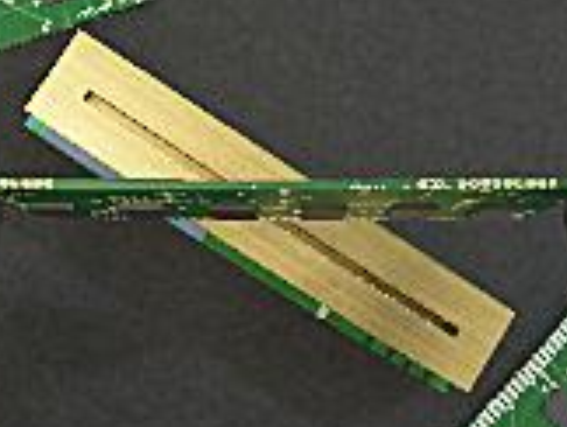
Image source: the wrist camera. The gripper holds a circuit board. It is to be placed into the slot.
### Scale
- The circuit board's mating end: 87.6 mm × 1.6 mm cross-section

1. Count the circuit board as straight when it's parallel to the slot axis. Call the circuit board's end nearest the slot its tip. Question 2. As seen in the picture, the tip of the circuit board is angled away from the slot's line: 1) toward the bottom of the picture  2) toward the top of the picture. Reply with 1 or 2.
1
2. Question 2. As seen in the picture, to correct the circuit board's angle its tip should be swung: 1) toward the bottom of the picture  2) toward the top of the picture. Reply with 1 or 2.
2
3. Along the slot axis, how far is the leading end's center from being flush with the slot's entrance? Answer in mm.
Unclear when looking along the axis: probably 3 to 20 mm. A side view would settle it.
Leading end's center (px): (283, 215)
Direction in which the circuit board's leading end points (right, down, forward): [0.00, 0.20, 0.98]
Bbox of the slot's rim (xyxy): [90, 94, 453, 333]
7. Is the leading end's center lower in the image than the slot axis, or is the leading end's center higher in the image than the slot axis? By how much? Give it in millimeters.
Higher, 0.1 mm
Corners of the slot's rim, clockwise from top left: (95, 94), (453, 325), (448, 333), (90, 103)
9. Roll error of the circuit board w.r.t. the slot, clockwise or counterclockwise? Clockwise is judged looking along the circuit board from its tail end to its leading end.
Counterclockwise
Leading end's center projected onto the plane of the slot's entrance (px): (275, 217)
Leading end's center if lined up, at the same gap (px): (282, 216)
